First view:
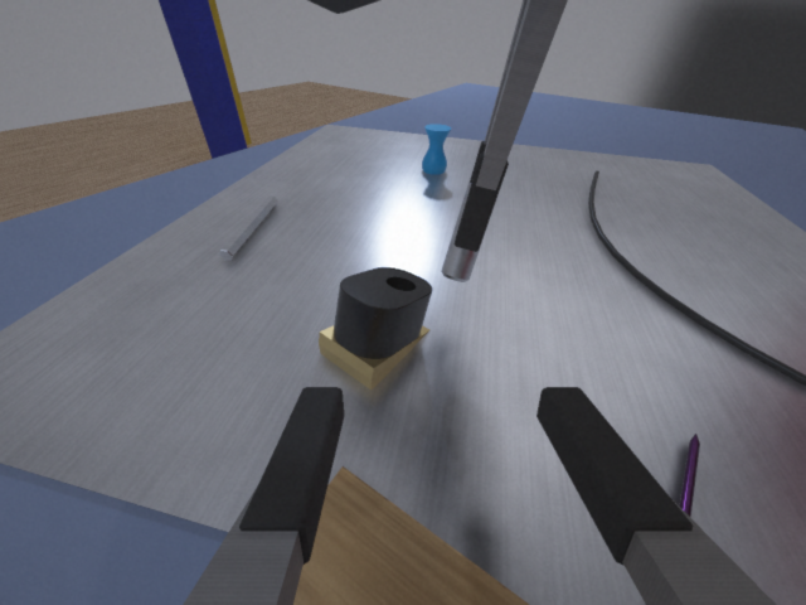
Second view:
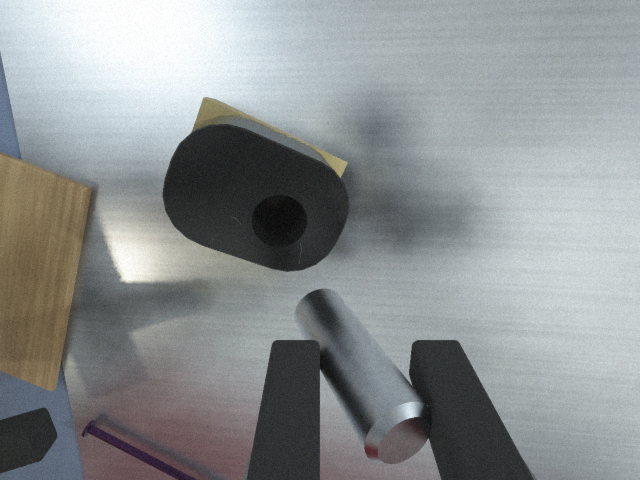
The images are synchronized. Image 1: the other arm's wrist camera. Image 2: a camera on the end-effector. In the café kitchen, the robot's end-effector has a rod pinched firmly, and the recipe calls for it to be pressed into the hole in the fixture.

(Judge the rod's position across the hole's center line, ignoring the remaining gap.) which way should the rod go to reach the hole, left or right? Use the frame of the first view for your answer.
left

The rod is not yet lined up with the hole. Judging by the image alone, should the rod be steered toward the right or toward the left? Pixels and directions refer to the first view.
Toward the left

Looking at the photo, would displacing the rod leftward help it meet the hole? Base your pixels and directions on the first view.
Yes

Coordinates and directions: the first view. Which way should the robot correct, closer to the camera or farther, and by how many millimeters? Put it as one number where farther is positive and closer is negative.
-7.4 mm

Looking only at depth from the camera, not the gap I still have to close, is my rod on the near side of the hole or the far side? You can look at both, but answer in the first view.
It's on the far side.

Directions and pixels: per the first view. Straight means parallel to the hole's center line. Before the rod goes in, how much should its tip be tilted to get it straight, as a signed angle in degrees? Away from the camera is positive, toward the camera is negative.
+12.6°
